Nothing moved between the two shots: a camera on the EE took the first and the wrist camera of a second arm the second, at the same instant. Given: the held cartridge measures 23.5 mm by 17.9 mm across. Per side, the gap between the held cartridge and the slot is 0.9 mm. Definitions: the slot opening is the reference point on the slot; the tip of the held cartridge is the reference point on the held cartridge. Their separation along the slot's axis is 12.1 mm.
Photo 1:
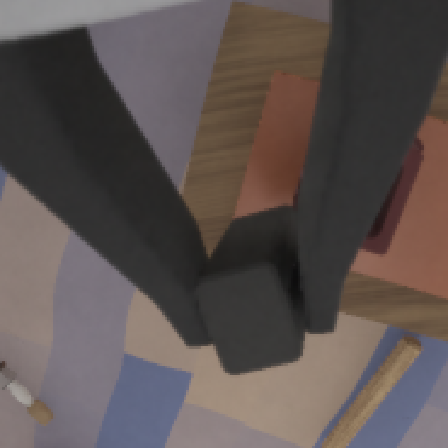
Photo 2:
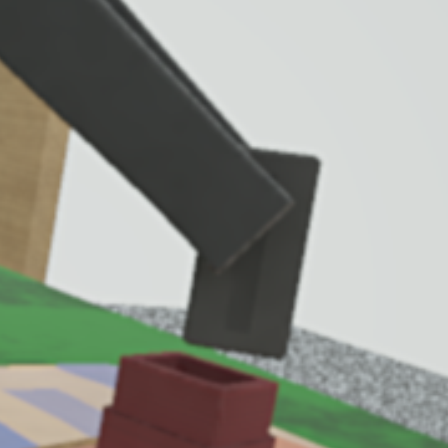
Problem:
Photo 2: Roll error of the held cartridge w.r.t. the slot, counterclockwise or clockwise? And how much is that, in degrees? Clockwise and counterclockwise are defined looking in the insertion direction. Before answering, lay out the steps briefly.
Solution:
Across its tip, its midline runs from (187, 337) to (281, 353)
Matched to the slot, that would run from (195, 333) to (275, 357)
So it's rolled about 31° counterclockwise
So: counterclockwise, 31°

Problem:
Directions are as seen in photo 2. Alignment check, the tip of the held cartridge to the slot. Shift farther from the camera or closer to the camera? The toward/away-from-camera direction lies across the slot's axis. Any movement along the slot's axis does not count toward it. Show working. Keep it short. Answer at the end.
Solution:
Photo 2: tip at (234, 345), slot at (199, 368)
Photo 1: tip at (273, 250), slot at (358, 191)
Let g be the gap along the axis, d the offset away from photo 2's camera, and s the offset to the right in photo 2
s ≈ 7.0 mm
In photo 2 it looks 6.9 mm out along the axis: 0.98 g + 0.2 d = 6.9
In photo 1 it looks -25.2 mm across the axis (right is positive): 1.0 d + 0.02 s = -25.2
Solving: g = 12.2 mm, d = -25.3 mm
So: farther

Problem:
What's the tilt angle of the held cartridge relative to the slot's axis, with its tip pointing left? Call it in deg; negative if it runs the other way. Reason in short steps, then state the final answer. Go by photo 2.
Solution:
Tip at (234, 345)
30 mm back along its center line: (255, 216)
If it were straight, that would be at (259, 216)
The difference has a component of 3.3 px left
At about 4.55 px/mm, that's 3.3 / 4.55 = 0.7 mm
Its tail end leans asin(0.7 / 30) = 1° that way, so its tip points right
So: -1

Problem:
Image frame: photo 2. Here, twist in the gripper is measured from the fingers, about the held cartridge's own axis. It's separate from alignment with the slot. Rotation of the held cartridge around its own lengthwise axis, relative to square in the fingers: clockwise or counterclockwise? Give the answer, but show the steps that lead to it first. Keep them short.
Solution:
Across its tip, its midline runs from (187, 337) to (281, 353)
Square in the fingers, that would run from (188, 335) to (281, 355)
So it's rolled about 11° counterclockwise
So: counterclockwise

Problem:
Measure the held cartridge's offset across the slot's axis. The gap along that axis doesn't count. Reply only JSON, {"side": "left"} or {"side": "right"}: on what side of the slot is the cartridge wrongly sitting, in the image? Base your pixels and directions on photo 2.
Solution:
{"side": "right"}

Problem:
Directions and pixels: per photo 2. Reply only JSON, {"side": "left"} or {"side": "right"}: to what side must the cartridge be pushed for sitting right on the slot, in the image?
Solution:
{"side": "left"}

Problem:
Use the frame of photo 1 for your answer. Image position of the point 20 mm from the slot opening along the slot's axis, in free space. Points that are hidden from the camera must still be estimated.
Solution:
(362, 211)

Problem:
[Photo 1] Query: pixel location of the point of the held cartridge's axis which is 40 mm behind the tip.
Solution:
(250, 312)

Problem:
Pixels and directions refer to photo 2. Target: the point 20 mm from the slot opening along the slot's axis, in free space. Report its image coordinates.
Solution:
(214, 292)

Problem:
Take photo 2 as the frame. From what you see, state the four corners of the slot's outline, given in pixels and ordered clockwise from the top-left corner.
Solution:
(137, 358), (181, 354), (261, 379), (220, 385)

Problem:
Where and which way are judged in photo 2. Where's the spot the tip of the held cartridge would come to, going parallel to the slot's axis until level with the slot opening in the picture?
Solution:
(224, 395)

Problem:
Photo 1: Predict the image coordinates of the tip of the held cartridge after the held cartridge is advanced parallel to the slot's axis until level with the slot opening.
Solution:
(276, 236)

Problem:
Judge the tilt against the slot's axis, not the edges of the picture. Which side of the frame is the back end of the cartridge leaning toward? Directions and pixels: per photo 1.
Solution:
Left

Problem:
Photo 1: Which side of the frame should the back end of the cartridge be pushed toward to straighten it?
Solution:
Right

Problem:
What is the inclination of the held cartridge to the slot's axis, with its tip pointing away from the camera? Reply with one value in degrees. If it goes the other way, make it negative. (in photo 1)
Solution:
1
